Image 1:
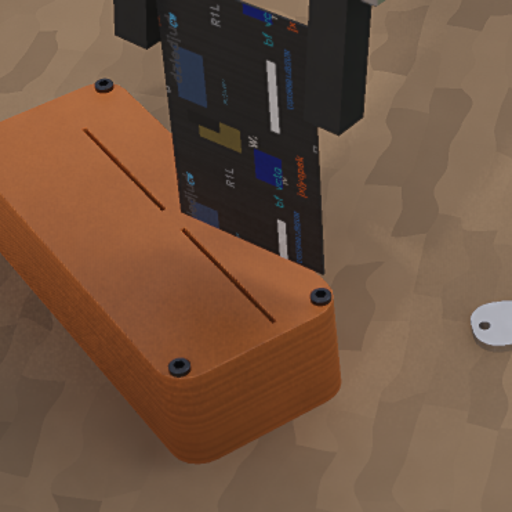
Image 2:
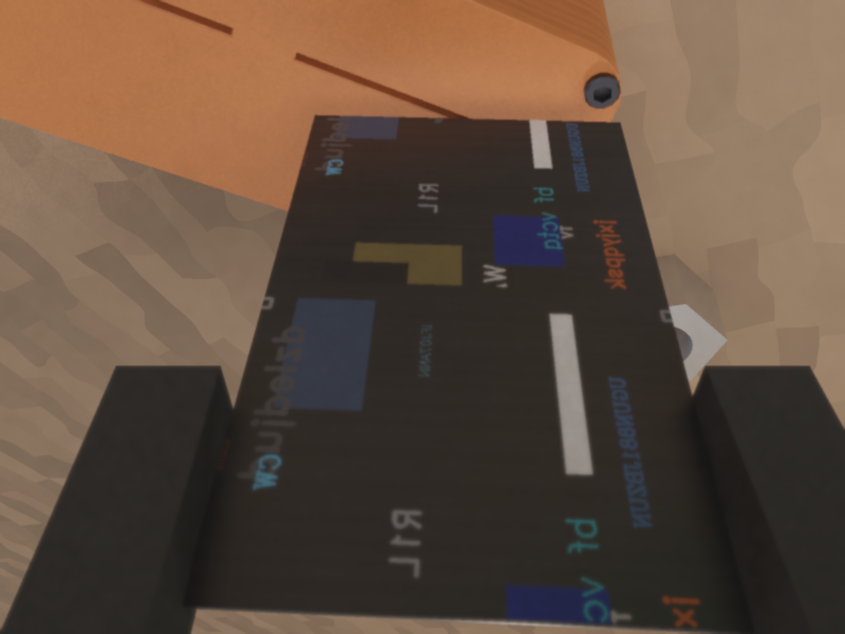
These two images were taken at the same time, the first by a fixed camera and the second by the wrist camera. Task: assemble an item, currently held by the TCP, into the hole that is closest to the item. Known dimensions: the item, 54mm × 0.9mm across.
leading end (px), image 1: [251, 242]
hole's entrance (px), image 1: [227, 273]
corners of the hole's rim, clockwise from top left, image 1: [181, 230], [185, 228], [275, 319], [270, 321]
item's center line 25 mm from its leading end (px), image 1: [246, 177]
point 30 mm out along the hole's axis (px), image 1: [215, 197]
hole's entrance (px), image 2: [431, 108]
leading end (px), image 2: [466, 120]
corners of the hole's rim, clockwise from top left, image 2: [300, 54], [554, 151], [551, 157], [298, 61]
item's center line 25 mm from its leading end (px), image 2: [465, 209]
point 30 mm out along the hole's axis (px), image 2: [420, 210]
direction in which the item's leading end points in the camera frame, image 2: [0.05, -0.74, 0.67]
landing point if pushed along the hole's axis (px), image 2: [468, 84]
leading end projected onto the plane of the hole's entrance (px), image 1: [255, 271]
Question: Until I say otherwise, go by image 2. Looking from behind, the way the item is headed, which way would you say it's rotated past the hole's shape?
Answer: Counterclockwise.
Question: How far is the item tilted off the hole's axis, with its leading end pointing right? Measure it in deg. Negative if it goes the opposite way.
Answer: -1.3
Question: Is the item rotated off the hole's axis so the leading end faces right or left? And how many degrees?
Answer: 1.3° left
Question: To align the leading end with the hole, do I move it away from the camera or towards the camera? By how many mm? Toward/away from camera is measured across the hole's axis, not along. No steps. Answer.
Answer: 6 mm away
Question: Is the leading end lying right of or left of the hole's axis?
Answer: right
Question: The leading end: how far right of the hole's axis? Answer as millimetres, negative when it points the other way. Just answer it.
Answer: 7
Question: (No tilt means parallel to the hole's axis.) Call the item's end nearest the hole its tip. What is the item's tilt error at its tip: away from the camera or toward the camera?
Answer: The tip is off by 2.0° away from the camera.
